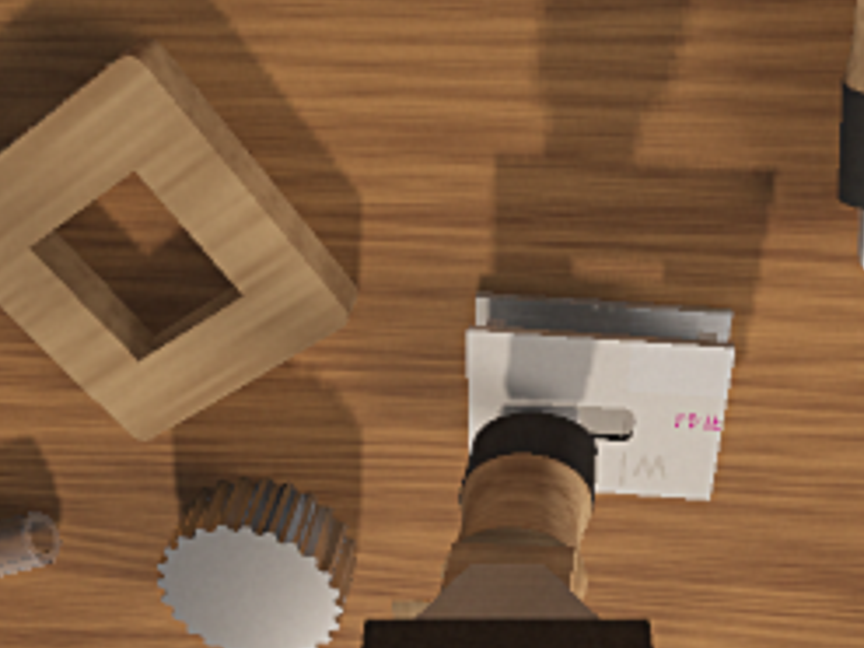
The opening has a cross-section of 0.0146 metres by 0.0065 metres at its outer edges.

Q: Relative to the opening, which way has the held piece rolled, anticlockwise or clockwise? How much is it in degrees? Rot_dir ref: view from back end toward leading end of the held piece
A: 3 degrees anticlockwise

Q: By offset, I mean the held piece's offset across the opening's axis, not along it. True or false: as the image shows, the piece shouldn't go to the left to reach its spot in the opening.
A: True

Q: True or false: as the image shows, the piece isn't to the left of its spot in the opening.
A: False

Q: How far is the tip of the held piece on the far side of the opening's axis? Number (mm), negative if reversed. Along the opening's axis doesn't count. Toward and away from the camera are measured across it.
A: -1.3

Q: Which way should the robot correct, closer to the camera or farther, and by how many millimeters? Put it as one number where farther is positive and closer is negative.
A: +1.3 mm

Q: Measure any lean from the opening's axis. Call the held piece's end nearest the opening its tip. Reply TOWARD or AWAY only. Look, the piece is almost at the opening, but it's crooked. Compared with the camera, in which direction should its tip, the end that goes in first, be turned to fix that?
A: TOWARD

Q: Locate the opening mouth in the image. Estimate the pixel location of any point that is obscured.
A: x=588, y=422

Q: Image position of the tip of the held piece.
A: x=539, y=417

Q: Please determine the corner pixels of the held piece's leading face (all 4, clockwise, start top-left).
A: x=501, y=403, x=577, y=406, x=577, y=431, x=501, y=428

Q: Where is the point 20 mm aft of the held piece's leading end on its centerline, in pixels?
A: x=529, y=480

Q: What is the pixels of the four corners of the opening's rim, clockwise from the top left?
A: x=544, y=403, x=635, y=409, x=632, y=442, x=543, y=435

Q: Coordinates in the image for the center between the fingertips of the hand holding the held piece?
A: x=507, y=635

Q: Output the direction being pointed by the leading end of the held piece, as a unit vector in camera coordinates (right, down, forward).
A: [0.10, -0.55, 0.83]

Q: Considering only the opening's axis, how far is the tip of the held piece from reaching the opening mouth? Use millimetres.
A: 1.8 mm

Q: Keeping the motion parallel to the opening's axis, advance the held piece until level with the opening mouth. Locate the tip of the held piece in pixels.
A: x=540, y=411

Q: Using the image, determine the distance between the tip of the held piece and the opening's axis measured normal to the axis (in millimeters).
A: 8.1
